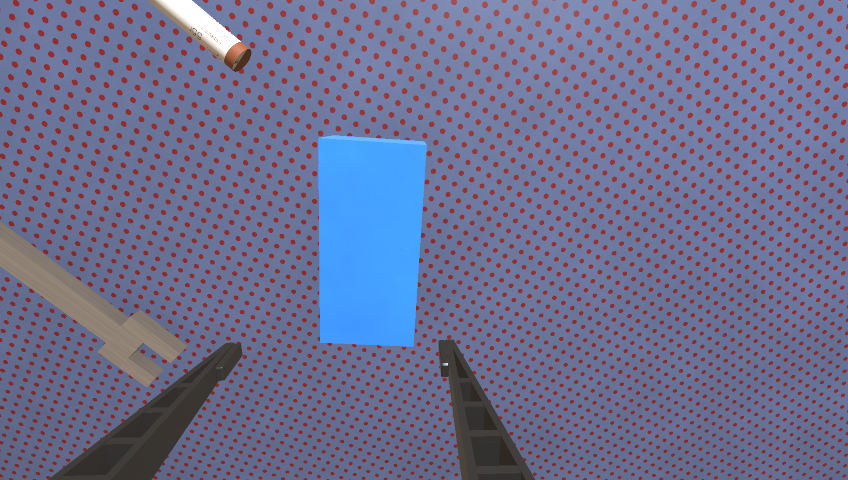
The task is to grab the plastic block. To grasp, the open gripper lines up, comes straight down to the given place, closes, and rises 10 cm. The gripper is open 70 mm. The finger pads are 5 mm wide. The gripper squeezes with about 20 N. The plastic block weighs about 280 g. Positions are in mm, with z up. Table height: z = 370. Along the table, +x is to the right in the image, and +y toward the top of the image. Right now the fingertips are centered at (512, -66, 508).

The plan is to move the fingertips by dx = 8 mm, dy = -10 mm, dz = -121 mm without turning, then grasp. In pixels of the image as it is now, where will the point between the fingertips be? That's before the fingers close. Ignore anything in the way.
(385, 260)

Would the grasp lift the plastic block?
No
